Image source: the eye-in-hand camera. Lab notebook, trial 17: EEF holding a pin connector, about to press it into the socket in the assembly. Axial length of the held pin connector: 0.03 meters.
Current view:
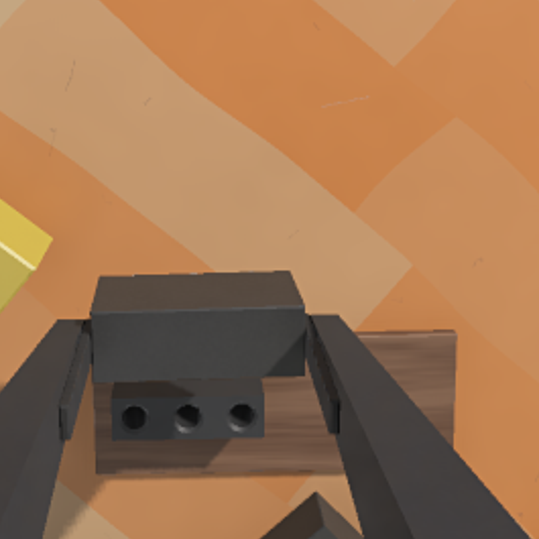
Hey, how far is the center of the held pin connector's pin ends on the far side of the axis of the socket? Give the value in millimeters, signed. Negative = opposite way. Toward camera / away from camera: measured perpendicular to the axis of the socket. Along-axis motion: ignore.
-33.7

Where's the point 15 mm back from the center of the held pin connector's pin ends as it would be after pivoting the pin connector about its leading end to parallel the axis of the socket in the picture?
(194, 312)

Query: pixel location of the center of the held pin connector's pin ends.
(193, 283)

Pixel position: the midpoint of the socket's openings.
(188, 418)

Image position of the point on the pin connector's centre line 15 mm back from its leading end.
(196, 311)

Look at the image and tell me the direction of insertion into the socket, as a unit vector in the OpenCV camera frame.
[0.00, -0.15, 0.99]

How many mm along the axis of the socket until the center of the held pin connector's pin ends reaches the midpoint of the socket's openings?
5.1 mm

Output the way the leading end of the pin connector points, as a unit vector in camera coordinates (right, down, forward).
[-0.03, -0.14, 0.99]

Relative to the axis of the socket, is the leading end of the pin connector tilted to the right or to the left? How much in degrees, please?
1° left
